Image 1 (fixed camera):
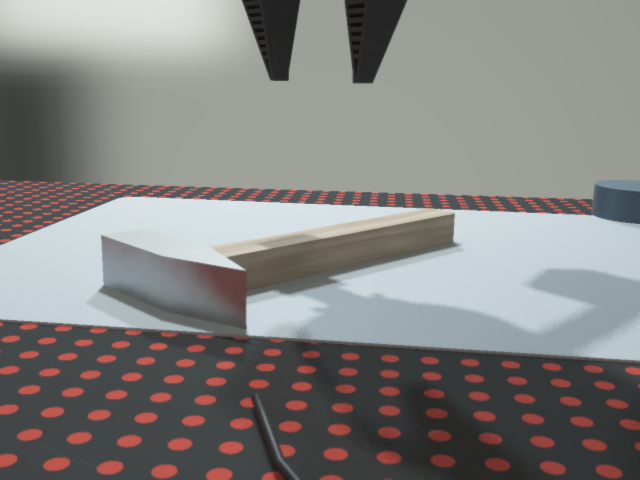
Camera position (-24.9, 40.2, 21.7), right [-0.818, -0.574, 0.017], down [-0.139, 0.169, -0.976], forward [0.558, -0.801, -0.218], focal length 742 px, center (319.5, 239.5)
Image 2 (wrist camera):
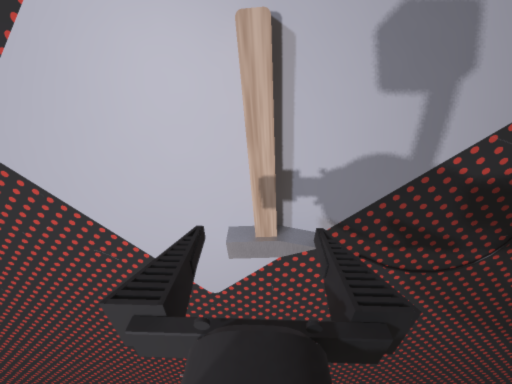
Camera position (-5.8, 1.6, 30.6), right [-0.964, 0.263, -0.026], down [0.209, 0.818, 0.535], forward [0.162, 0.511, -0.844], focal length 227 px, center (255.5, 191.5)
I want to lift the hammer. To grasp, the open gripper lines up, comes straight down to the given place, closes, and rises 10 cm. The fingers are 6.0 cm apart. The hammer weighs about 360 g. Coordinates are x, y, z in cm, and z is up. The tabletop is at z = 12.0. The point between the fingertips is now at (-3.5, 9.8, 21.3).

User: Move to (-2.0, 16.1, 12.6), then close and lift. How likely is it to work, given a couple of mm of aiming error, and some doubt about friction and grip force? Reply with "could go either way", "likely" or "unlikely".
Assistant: likely
